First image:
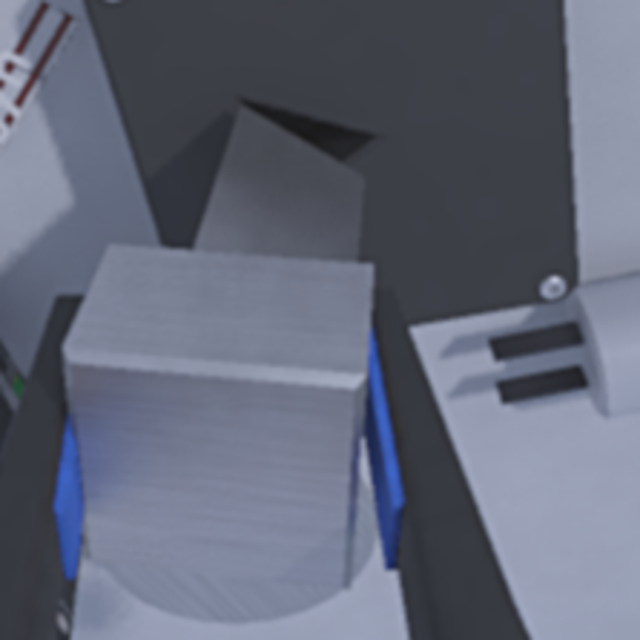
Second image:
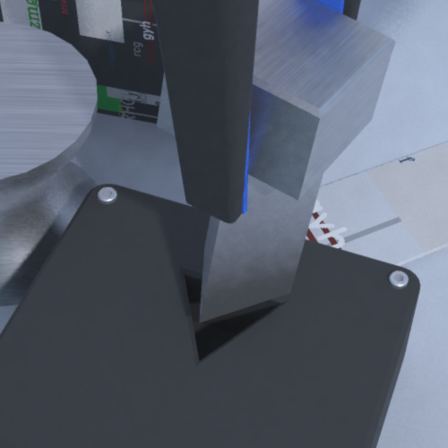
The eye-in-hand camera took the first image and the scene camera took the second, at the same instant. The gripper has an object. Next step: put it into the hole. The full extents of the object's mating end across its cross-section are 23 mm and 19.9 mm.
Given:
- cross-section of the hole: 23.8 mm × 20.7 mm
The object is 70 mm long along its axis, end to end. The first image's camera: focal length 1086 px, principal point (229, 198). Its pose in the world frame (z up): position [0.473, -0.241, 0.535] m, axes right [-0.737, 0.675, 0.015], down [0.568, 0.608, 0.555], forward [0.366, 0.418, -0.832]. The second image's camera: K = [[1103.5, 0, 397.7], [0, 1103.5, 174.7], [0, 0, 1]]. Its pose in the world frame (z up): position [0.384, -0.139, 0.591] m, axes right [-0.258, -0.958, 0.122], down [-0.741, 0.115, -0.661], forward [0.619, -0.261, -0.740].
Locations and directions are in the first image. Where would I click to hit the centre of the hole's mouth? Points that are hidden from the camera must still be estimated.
(296, 155)
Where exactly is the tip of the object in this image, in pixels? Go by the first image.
(282, 168)
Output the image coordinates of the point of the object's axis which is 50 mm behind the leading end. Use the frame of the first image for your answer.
(239, 362)
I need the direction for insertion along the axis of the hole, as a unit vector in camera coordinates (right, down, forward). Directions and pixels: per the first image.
[-0.01, -0.55, 0.83]
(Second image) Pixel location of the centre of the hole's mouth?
(222, 309)
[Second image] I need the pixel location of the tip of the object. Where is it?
(230, 290)
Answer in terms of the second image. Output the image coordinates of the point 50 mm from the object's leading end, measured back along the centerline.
(269, 120)
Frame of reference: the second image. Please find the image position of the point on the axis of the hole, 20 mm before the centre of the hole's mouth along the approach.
(222, 256)
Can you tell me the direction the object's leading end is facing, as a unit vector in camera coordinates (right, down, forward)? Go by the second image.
[-0.25, 0.73, 0.64]
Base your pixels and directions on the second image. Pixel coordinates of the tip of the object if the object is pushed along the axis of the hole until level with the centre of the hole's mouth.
(230, 302)
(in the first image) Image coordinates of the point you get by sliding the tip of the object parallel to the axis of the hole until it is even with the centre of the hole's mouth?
(281, 152)
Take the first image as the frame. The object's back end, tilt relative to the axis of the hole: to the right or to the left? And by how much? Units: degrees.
left, 8.9°
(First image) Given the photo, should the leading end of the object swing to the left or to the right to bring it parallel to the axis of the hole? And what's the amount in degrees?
left, 8.9°
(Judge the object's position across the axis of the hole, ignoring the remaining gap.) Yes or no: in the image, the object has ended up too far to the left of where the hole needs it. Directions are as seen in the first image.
Yes
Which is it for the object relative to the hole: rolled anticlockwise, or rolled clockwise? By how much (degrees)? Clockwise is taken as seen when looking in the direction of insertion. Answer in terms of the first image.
clockwise, 11.9°
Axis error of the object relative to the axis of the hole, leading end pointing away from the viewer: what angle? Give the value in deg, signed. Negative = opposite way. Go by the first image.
4.5
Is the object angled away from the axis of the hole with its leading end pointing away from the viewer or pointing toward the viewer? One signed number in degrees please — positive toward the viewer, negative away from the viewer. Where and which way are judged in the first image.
-4.5
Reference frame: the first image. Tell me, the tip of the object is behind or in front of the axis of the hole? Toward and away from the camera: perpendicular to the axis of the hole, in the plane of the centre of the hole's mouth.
in front
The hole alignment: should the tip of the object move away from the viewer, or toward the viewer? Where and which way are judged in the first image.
away
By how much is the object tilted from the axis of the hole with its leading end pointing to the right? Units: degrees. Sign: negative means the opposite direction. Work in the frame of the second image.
-7.9
